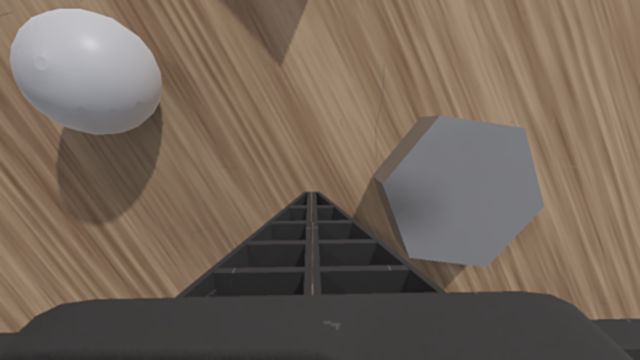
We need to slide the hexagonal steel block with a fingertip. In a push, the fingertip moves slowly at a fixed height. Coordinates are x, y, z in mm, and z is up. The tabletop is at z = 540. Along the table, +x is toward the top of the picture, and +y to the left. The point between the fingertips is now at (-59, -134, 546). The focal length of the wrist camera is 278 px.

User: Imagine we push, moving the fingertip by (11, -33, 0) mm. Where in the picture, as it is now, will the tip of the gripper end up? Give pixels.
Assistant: (396, 176)

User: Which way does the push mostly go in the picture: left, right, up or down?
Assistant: right

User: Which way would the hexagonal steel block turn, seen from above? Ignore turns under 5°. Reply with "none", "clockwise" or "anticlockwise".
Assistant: clockwise
